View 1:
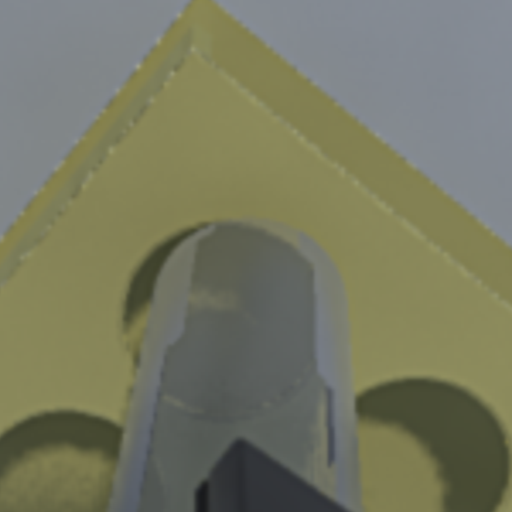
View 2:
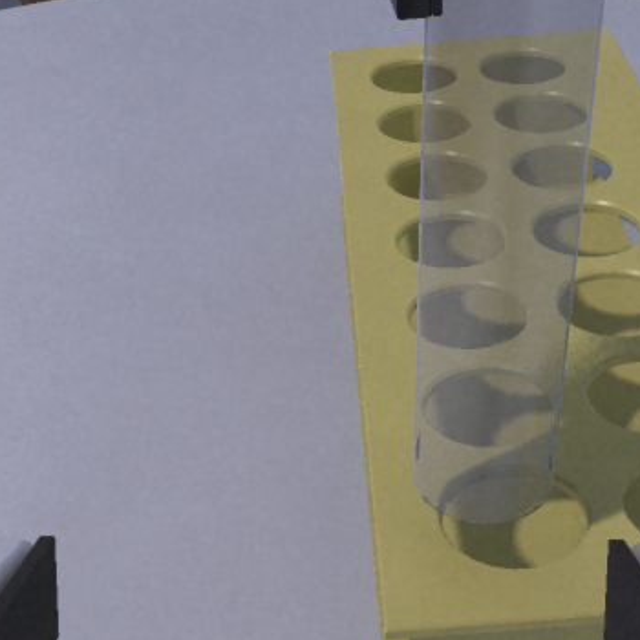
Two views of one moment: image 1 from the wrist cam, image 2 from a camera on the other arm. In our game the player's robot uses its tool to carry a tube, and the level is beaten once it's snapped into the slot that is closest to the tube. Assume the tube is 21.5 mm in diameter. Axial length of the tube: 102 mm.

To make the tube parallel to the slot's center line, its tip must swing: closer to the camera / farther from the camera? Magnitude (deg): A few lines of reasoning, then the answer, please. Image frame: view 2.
Tip at (482, 481)
50 mm back along its center line: (501, 193)
If it were straight, that would be at (481, 195)
The difference has a component of 2.2 px farther from the camera
At about 3.66 px/mm, that's 2.2 / 3.66 = 0.6 mm
Its rear end leans asin(0.6 / 50) = 1° that way, so its tip points closer to the camera
So: Farther, 1°
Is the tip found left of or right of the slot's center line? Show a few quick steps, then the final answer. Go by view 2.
Tip at (482, 481), slot at (514, 514)
Gap along the axis ≈ 7.7 mm
Pushed straight in, it lands at (482, 518)
Its miss has a component of 32.0 px left
Scale that way ≈ 6.38 px/mm
Offset = 32.0 / 6.38 = 5.0 mm
So: Left
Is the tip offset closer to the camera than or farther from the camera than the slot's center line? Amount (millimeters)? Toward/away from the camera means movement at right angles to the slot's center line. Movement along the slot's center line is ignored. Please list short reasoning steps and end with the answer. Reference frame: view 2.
View 2: tip at (482, 481), slot at (514, 514)
View 1: tip at (249, 308), slot at (222, 323)
Let g be the gap along the axis, d the offset away from view 2's camera, and s the offset to the right in view 2
s ≈ -5.0 mm
In view 2 it looks 4.9 mm out along the axis: 0.74 g + 0.68 d + 0.01 s = 4.9
In view 1 it looks 2.9 mm across the axis (right is positive): 0.69 d - 0.73 s = 2.9
Solving: g = 7.7 mm, d = -1.1 mm
So: Closer, 1.1 mm
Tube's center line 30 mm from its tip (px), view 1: (242, 414)
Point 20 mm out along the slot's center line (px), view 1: (221, 381)
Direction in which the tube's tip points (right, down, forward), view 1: [0.04, -0.40, 0.92]
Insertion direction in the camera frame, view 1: [0.01, -0.36, 0.93]
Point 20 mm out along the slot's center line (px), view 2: (516, 414)
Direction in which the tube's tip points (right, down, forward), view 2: [0.02, 0.82, 0.58]
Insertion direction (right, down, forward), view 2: [0.07, 0.81, 0.58]
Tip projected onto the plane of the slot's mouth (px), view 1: (249, 288)
